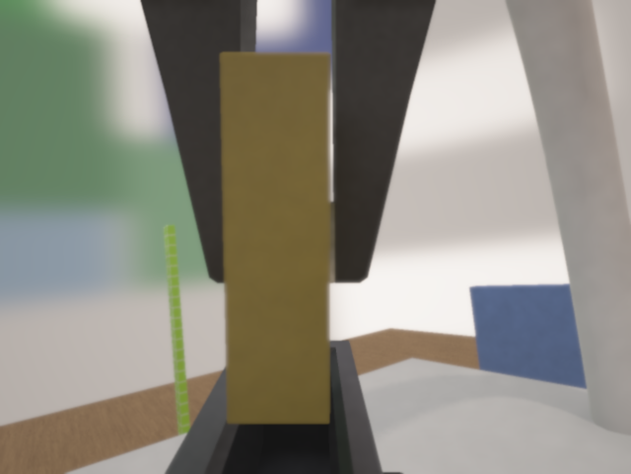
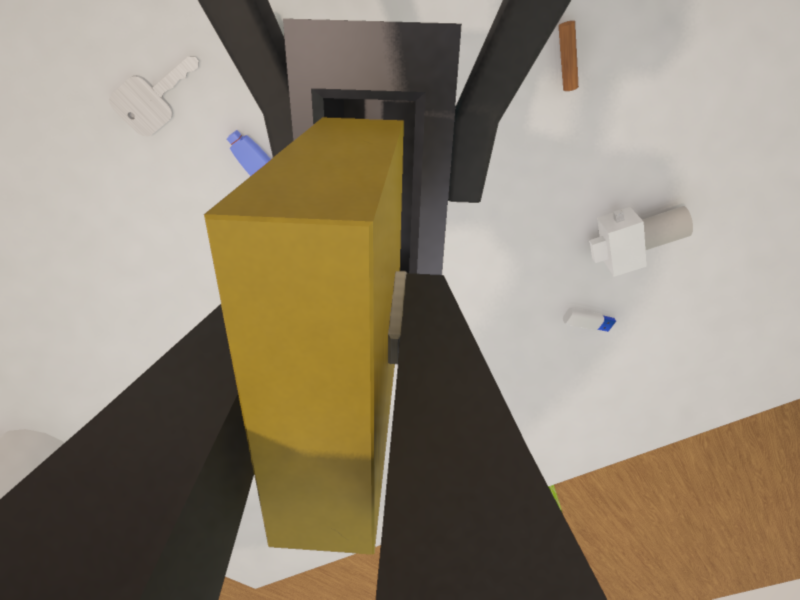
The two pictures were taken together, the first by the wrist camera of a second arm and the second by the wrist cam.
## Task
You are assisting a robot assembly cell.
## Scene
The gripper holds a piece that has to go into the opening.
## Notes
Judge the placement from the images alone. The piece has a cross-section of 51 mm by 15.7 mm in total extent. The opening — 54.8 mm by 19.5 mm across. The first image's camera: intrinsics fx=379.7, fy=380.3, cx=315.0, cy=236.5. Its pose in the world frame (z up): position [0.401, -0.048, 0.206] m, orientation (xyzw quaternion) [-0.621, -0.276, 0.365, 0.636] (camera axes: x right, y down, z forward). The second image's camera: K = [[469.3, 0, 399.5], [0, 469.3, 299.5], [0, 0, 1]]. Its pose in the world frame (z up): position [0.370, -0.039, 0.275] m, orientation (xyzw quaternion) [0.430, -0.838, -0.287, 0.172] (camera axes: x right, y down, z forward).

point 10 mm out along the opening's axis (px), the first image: (289, 351)
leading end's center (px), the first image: (289, 358)
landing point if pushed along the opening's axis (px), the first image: (289, 395)
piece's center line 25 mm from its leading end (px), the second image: (347, 297)
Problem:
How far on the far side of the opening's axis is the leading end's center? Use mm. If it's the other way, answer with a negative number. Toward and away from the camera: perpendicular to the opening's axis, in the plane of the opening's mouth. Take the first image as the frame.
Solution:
+0.3
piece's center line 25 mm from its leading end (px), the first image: (288, 245)
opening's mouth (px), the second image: (369, 226)
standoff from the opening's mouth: 8.3 mm
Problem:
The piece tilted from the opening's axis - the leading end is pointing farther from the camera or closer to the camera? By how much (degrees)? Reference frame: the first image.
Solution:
0°
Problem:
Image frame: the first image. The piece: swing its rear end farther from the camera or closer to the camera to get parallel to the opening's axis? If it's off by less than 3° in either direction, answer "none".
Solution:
none
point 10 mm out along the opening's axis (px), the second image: (364, 243)
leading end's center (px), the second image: (364, 241)
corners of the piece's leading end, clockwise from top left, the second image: (322, 117), (403, 120), (397, 338), (334, 335)
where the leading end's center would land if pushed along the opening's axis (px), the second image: (369, 227)
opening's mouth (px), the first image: (289, 395)
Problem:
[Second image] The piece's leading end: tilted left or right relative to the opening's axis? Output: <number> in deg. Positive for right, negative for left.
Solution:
0
